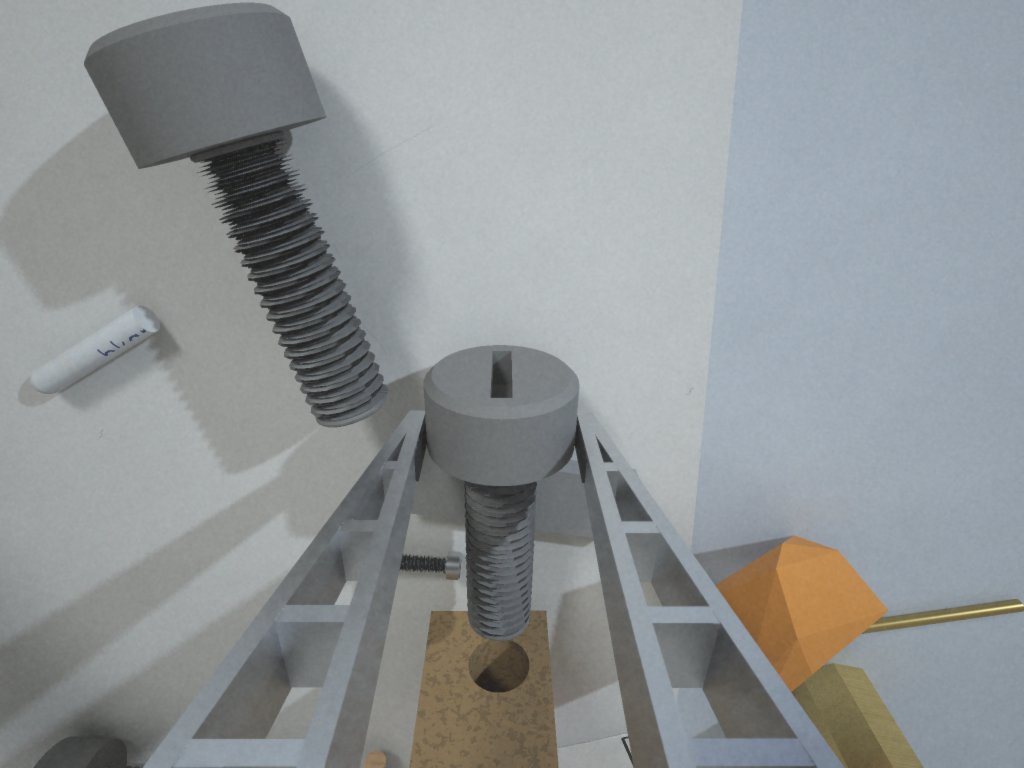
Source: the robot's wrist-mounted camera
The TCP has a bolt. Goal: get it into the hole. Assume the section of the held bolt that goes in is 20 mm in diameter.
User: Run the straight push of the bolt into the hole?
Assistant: Yes. It's lined up and straight, so push it straight in.
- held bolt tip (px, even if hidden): (499, 616)
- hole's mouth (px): (498, 664)
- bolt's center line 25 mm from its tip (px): (499, 556)
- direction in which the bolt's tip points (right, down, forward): [-0.02, 0.88, 0.47]
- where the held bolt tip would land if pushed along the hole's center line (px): (499, 664)
